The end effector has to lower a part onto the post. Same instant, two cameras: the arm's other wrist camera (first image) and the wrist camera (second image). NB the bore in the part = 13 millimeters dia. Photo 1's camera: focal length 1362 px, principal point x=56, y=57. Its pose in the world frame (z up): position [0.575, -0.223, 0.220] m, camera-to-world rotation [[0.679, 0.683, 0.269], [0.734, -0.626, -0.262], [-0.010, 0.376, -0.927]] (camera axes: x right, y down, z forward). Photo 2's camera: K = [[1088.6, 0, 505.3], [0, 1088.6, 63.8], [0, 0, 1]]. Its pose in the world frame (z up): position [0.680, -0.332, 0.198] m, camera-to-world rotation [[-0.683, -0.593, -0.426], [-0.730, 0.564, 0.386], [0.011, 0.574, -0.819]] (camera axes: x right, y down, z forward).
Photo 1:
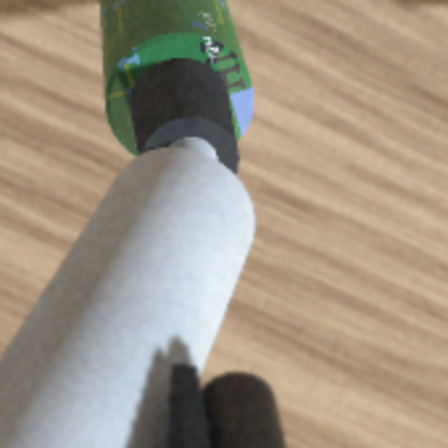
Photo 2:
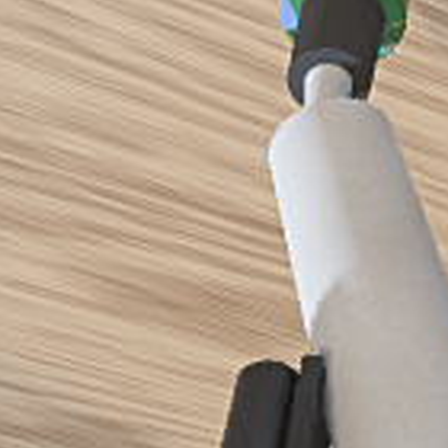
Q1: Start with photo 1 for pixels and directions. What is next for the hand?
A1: Tilt the part's back end 17° to the right and 5° away from the viewer, pivoting on its leading end. Shift the part 2 mm to the right and 1 mm away from the viewer. Then push it straight on.
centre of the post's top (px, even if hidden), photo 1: x=198, y=206
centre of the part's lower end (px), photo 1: x=180, y=214
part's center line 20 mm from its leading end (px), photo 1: x=131, y=312
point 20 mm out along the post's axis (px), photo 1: x=217, y=311
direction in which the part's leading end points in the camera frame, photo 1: [0.30, -0.33, 0.89]
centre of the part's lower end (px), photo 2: x=332, y=147
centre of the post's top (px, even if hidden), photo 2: x=318, y=133
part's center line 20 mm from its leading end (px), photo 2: x=367, y=264
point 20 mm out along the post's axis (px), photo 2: x=294, y=250
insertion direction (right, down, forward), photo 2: [-0.01, -0.57, 0.82]
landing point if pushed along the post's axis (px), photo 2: x=334, y=135
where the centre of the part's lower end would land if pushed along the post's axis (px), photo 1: x=179, y=204
